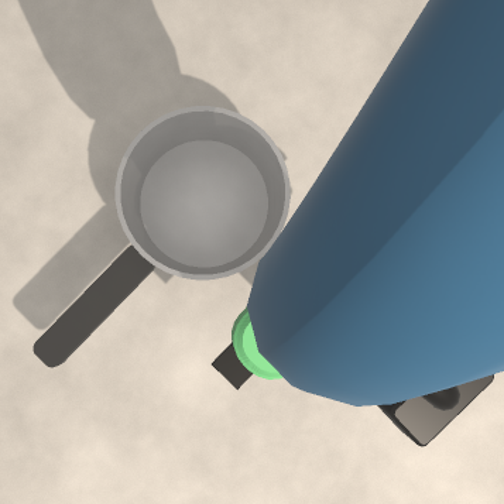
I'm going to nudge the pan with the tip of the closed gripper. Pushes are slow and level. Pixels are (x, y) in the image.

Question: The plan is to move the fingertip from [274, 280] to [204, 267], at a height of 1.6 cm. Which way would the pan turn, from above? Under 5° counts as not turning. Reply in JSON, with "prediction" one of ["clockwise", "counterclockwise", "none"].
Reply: {"prediction": "clockwise"}
